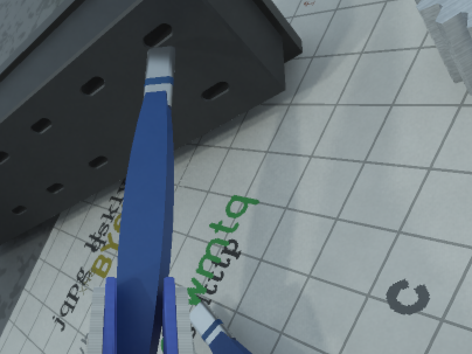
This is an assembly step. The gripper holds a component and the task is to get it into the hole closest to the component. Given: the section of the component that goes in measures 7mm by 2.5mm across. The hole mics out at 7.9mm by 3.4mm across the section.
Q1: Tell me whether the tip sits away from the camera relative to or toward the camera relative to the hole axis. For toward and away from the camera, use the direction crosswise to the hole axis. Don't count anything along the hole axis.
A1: away
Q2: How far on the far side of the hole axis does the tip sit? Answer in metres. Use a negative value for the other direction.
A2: +0.0011
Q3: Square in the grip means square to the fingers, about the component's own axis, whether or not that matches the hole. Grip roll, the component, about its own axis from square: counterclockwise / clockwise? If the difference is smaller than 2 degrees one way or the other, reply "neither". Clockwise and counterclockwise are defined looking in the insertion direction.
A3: counterclockwise
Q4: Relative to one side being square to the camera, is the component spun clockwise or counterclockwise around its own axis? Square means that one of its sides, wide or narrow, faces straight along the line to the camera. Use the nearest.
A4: counterclockwise
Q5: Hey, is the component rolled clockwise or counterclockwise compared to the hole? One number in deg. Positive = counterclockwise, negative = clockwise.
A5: -29
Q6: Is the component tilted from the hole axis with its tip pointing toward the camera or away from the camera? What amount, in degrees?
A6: toward, 13 degrees
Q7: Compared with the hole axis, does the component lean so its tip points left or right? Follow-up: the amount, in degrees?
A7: 0 degrees
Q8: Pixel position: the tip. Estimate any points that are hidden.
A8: [161, 50]
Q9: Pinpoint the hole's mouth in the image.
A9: [157, 36]
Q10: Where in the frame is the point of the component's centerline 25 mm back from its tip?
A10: [153, 146]
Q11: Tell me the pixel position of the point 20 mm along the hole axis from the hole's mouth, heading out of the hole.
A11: [152, 99]
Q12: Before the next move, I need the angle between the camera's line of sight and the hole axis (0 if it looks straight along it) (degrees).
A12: 39 degrees
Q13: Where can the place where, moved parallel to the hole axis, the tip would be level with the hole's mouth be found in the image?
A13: [162, 40]
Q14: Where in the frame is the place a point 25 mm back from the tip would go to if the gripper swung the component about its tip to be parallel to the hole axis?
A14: [155, 132]
